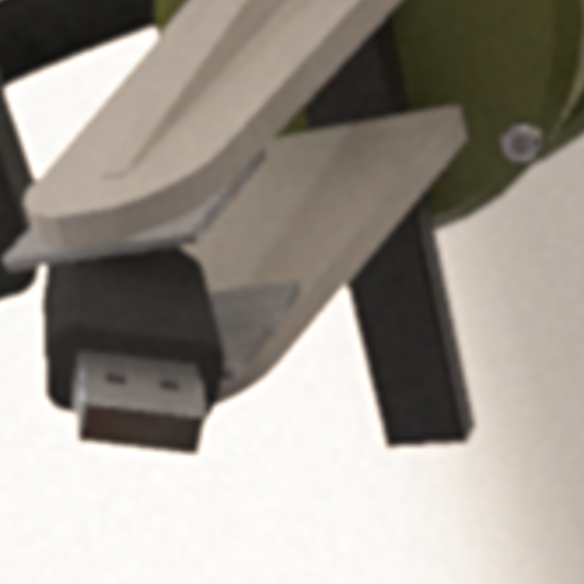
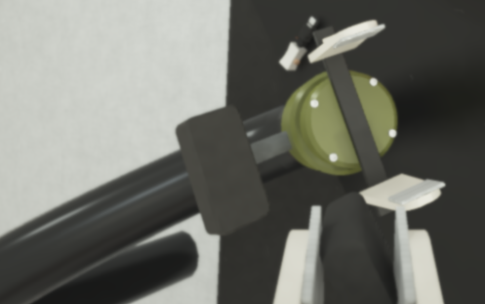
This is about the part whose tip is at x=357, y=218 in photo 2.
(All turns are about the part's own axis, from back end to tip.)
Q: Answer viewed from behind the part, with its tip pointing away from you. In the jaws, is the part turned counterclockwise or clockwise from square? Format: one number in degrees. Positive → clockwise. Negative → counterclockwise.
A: -27
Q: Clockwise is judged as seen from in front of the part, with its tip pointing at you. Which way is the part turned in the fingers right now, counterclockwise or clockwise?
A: Clockwise
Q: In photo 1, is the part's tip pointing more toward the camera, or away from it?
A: Toward
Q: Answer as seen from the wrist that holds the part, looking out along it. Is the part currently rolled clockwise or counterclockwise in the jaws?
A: Counterclockwise
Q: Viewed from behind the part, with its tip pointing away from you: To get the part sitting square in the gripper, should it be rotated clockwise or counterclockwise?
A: Clockwise
